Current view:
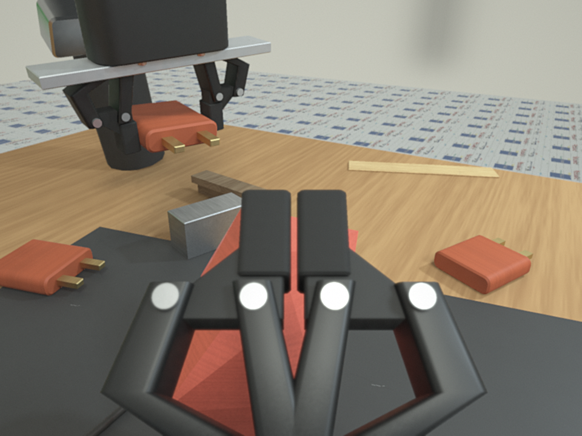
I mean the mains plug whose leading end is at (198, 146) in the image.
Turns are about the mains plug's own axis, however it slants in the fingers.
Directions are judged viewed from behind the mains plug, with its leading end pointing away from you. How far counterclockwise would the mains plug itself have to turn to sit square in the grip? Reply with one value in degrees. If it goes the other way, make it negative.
-5
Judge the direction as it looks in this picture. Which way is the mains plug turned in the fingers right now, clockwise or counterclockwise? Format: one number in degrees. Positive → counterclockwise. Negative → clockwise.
-5
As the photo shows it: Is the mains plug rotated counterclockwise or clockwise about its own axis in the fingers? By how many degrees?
Clockwise, 5 degrees
